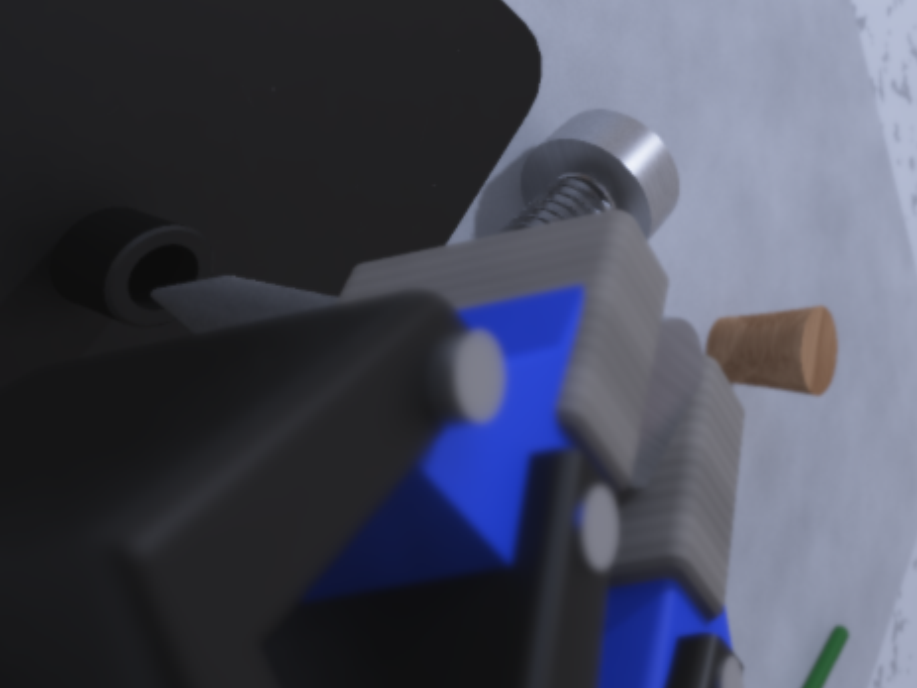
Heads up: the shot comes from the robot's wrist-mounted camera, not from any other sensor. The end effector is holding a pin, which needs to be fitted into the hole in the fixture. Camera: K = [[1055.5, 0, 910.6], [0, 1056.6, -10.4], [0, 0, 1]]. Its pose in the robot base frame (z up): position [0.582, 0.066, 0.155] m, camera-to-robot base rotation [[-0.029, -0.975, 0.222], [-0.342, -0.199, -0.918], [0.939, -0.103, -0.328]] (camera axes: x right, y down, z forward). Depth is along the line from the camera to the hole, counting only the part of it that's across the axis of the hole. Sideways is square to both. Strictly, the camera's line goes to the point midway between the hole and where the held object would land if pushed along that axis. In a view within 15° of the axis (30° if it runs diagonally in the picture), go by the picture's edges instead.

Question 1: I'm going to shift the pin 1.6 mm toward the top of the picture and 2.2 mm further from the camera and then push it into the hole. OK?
Not yet. Tilt the pin's tail end 5.6 degrees toward the bottom of the picture and 5.3 degrees nearer to the camera, pivoting on its tip. Then make that move, and slide it straight in.
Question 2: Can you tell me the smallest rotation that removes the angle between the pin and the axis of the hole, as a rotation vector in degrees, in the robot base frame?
[-7, -3, -1]
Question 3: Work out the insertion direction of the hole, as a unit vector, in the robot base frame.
[0.21, -0.10, -0.97]
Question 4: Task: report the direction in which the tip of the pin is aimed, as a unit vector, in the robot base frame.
[0.15, 0.02, -0.99]
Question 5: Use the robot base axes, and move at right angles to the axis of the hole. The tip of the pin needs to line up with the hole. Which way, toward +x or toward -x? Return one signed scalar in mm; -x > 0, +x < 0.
-0.7
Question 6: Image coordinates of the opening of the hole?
[164, 277]
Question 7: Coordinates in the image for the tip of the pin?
[155, 293]
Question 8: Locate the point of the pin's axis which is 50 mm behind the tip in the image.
[582, 384]
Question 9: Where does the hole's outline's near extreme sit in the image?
[134, 265]
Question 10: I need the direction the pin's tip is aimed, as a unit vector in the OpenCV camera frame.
[-0.94, -0.05, 0.34]
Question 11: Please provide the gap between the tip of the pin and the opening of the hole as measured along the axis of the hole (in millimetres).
3.8 mm
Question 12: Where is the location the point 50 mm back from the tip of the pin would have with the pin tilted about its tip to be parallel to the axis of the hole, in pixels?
[521, 434]
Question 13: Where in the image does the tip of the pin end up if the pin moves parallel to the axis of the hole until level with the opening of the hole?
[133, 285]
